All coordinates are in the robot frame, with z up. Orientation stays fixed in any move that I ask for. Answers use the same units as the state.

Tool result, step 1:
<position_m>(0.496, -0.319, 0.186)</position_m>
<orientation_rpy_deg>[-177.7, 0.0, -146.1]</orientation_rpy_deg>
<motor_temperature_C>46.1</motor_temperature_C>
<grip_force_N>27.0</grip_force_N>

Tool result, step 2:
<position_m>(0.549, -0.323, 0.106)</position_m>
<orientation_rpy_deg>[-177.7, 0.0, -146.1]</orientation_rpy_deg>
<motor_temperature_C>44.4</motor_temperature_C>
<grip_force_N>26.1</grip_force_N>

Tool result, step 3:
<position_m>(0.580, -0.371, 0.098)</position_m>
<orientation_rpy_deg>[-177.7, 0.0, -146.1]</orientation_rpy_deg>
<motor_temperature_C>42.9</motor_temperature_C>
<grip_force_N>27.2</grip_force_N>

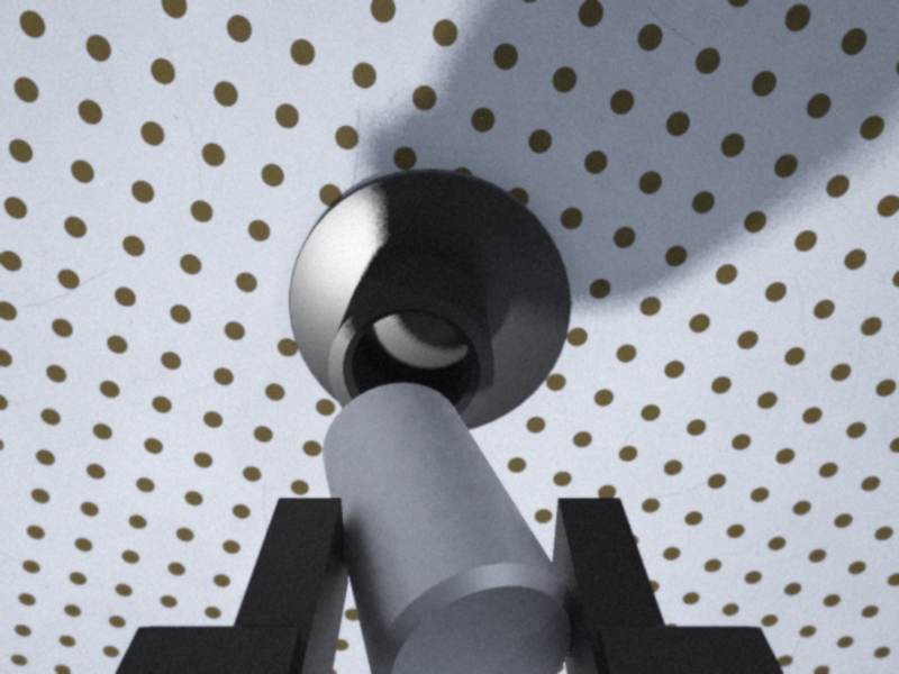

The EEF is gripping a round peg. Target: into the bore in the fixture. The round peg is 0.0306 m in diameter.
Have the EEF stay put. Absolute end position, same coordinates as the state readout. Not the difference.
(0.580, -0.371, 0.098)
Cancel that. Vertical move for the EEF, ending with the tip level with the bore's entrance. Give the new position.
(0.580, -0.371, 0.070)
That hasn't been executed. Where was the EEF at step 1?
(0.496, -0.319, 0.186)
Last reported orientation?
[-177.7, 0.0, -146.1]
